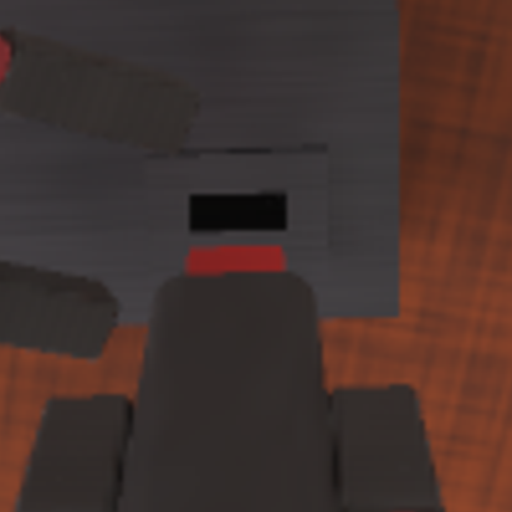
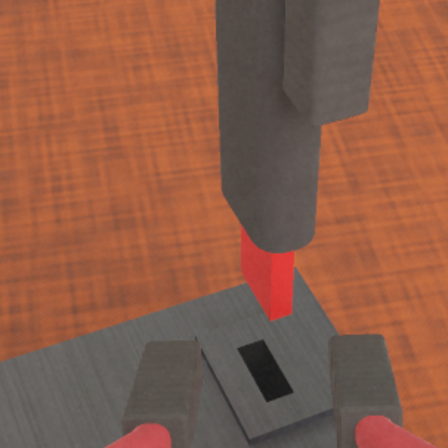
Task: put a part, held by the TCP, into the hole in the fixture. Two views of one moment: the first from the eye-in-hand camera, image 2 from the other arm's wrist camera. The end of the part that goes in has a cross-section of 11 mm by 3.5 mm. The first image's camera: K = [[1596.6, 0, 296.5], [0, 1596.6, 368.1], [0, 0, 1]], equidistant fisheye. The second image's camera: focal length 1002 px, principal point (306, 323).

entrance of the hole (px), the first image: (238, 212)
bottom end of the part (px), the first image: (236, 259)
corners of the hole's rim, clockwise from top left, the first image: (188, 195), (285, 192), (286, 229), (190, 232)
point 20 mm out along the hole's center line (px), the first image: (236, 261)
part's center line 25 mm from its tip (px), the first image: (233, 335)
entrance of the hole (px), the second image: (264, 370)
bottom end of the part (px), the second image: (266, 294)
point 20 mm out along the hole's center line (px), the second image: (266, 291)
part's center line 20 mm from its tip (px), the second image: (267, 199)
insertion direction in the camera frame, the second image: [-0.04, 0.64, 0.77]
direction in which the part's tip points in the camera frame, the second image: [-0.04, 0.64, 0.77]
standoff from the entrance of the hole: 19.4 mm
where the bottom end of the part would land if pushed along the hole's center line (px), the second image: (264, 370)
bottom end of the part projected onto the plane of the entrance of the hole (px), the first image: (238, 212)

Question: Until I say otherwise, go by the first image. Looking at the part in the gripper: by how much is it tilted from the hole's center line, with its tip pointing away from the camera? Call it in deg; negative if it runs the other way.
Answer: 0

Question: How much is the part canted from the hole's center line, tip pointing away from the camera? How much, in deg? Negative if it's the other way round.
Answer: 0
